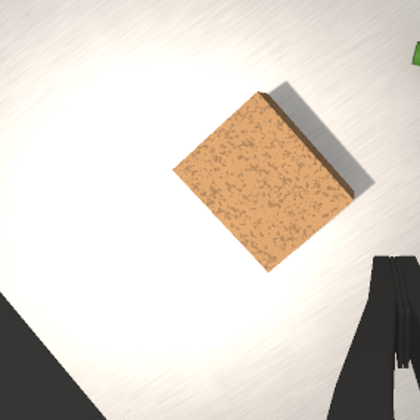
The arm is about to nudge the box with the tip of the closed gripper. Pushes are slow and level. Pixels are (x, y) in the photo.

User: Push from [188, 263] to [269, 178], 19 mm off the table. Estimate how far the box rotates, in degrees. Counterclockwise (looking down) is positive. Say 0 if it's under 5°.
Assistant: 0
